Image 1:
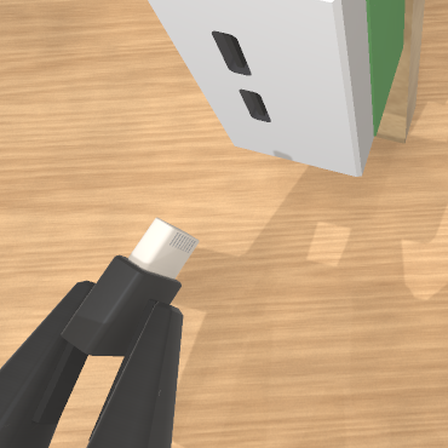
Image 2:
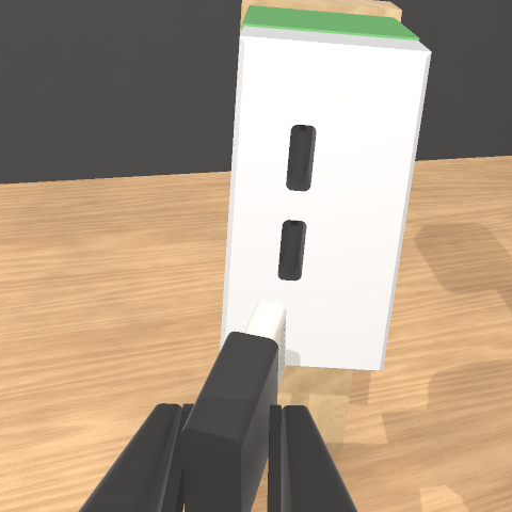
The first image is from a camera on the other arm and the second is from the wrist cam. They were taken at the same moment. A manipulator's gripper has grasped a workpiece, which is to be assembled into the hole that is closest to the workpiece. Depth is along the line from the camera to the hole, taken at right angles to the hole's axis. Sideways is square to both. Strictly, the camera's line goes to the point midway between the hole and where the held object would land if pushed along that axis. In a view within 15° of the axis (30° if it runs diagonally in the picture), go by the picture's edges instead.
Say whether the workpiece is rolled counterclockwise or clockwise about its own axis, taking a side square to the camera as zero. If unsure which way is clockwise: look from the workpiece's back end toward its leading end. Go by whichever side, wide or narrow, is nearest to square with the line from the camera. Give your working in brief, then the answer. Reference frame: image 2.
Across its leading end, its midline runs from [256, 334] to [285, 340]
Square to the camera, that would run from [257, 331] to [285, 343]
So it's rolled about 16° counterclockwise
So: counterclockwise
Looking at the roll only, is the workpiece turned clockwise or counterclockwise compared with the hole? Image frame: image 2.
counterclockwise
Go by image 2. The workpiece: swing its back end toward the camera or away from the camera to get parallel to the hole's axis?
toward
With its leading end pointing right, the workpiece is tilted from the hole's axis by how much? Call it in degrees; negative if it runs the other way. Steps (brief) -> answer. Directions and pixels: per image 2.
Leading end at [271, 337]
30 mm back along its center line: [216, 476]
If it were straight, that would be at [267, 470]
The difference has a component of 52.3 px left
At about 6.72 px/mm, that's 52.3 / 6.72 = 7.8 mm
Its back end leans asin(7.8 / 30) = 15° that way, so its leading end points right
So: 15
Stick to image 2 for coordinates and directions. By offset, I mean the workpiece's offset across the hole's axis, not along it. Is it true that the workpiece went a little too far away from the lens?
No
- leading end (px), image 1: [179, 229]
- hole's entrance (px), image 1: [255, 106]
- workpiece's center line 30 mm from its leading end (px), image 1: [105, 338]
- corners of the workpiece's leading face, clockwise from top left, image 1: [154, 215], [184, 231], [201, 241], [173, 227]
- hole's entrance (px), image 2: [292, 250]
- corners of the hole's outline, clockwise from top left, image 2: [282, 219], [307, 221], [301, 281], [277, 279]
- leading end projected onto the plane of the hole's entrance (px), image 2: [273, 237]
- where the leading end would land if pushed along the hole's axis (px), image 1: [235, 96]
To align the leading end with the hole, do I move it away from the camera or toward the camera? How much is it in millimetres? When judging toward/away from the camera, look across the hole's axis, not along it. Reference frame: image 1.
away, 1.3 mm
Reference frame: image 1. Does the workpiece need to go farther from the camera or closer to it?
Farther from the camera, by 1.3 mm.
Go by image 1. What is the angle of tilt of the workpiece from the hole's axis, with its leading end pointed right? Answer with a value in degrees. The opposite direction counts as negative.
11
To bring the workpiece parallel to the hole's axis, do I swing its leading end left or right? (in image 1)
left
